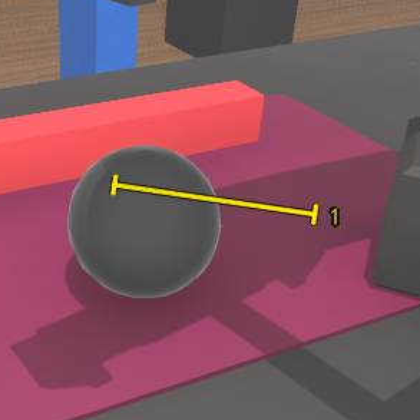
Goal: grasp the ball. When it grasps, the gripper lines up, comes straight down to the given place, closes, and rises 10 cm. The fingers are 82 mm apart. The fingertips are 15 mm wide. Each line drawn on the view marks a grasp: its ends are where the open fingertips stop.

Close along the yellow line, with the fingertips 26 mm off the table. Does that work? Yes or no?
No
